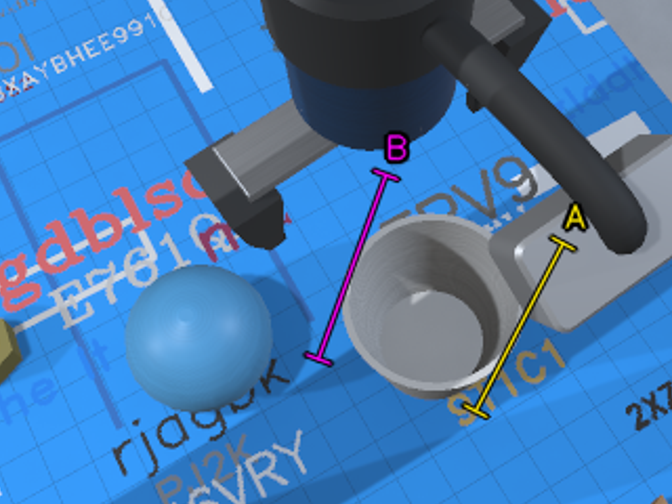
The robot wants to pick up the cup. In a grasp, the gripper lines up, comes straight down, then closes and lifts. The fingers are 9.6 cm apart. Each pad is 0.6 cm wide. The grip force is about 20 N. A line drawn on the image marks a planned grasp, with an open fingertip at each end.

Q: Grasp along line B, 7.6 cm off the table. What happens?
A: The fingers miss it, and close on air.
